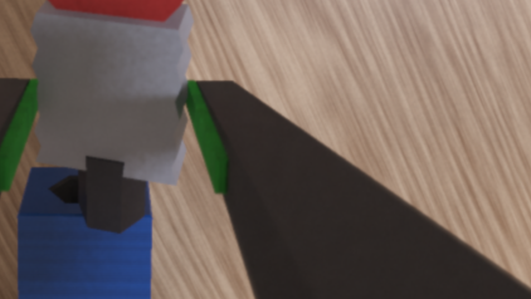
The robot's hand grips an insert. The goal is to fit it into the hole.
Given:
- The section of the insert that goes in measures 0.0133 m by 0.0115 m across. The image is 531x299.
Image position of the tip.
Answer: (111, 212)

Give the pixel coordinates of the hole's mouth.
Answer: (87, 189)

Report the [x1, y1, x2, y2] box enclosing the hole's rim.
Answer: [53, 176, 120, 202]

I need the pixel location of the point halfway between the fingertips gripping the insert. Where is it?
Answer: (112, 91)

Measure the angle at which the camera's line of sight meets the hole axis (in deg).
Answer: 66°

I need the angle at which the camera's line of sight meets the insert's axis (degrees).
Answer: 50°

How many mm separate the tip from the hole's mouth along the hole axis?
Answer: 1.7 mm

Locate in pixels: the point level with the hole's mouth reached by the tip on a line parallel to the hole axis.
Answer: (111, 220)

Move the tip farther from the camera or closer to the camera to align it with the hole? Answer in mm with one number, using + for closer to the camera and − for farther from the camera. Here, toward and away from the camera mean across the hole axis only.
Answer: -14.6

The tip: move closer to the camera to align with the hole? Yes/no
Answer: no

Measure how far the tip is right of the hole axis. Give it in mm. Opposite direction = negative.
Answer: 5.0

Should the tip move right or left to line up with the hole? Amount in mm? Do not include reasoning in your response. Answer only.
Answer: left, 5.0 mm

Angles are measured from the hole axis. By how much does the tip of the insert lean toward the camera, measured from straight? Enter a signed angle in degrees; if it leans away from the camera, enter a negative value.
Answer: -15°

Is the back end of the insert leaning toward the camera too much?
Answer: Yes

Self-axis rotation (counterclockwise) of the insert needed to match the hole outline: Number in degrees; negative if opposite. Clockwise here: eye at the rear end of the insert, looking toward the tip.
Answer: 14

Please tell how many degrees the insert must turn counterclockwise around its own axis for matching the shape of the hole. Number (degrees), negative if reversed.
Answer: 14

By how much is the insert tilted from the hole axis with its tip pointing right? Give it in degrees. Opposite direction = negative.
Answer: 0
